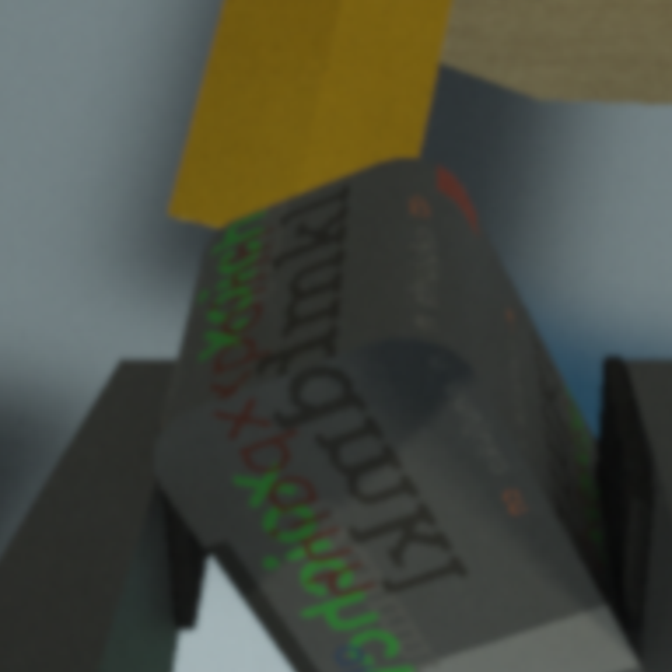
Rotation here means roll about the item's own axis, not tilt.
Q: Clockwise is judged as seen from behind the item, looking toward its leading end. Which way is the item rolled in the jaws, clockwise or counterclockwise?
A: Counterclockwise
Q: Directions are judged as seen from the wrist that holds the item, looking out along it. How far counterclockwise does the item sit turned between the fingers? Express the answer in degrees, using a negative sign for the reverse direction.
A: 25
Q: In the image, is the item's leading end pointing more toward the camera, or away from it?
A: Away
